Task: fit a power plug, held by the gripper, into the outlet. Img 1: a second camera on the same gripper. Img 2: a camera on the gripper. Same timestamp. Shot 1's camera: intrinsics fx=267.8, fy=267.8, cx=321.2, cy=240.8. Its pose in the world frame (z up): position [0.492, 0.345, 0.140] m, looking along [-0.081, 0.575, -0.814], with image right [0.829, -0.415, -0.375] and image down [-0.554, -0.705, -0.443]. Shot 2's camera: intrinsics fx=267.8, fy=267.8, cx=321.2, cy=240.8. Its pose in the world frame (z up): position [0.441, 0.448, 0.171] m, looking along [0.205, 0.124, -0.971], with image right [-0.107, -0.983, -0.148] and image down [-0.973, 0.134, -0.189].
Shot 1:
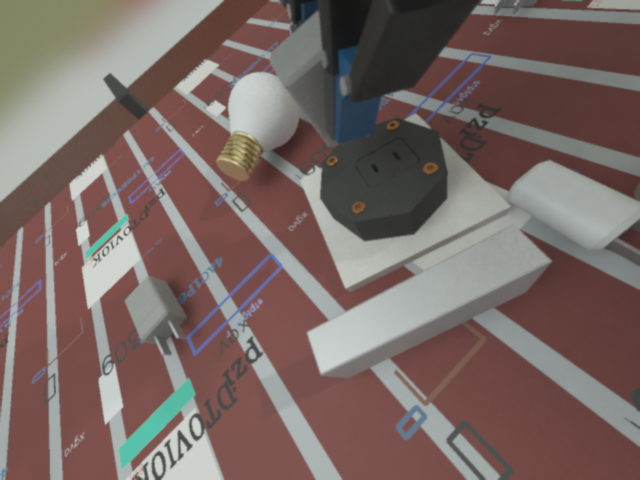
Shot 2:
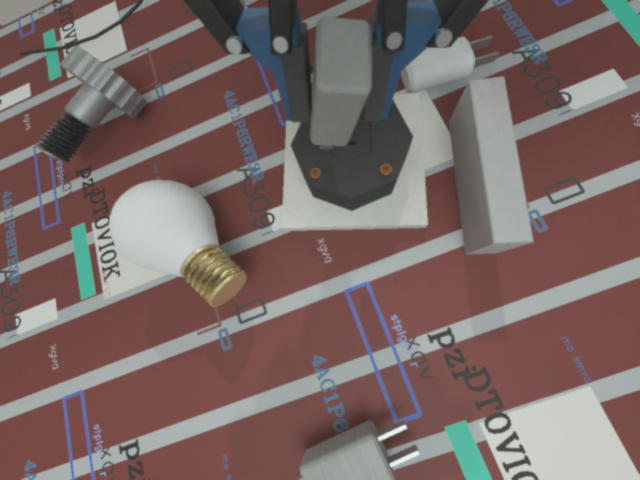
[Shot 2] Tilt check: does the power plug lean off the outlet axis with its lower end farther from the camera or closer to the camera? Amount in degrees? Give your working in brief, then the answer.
Lower end at (326, 136)
50 mm back along its center line: (340, 72)
If it were straight, that would be at (307, 56)
The difference has a component of 19.0 px closer to the camera
At about 2.4 px/mm, that's 19.0 / 2.4 = 7.9 mm
Its tail end leans asin(7.9 / 50) = 9° that way, so its lower end points farther from the camera
Answer: Farther, 9 degrees
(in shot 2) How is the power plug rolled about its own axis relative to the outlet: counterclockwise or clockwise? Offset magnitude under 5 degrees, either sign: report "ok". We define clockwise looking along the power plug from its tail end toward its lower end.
ok
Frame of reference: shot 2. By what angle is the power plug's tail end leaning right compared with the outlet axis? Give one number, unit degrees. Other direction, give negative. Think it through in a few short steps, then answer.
Lower end at (326, 136)
50 mm back along its center line: (340, 72)
If it were straight, that would be at (307, 56)
The difference has a component of 30.2 px right
At about 2.87 px/mm, that's 30.2 / 2.87 = 10.5 mm
Its tail end leans asin(10.5 / 50) = 12° that way, so its lower end points left
Answer: 12
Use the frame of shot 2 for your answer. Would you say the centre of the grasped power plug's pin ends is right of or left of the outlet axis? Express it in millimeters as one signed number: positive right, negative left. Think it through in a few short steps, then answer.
Lower end at (326, 136), outlet at (350, 133)
Gap along the axis ≈ 12.4 mm
Pushed straight in, it lands at (328, 148)
Its miss has a component of 23.8 px left
Scale that way ≈ 1.74 px/mm
Offset = 23.8 / 1.74 = 13.7 mm
Answer: -13.7
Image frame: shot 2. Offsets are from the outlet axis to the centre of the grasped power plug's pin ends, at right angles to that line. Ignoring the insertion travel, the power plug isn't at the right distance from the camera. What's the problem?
It's too close to the camera.
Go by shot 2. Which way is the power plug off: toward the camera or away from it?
Toward the camera, 7.1 mm.
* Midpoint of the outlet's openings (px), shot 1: (385, 162)
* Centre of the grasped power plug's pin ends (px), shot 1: (355, 140)
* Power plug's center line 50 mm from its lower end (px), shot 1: (314, 66)
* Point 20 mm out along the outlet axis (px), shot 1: (378, 133)
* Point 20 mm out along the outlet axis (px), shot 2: (349, 110)
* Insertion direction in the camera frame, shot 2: [0.15, 0.19, 0.97]
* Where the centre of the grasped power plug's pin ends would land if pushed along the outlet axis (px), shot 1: (361, 156)
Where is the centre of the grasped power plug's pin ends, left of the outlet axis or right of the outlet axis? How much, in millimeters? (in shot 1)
Left, 11.3 mm
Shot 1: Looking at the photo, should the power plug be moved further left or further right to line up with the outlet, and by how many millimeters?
Further right, 11.3 mm
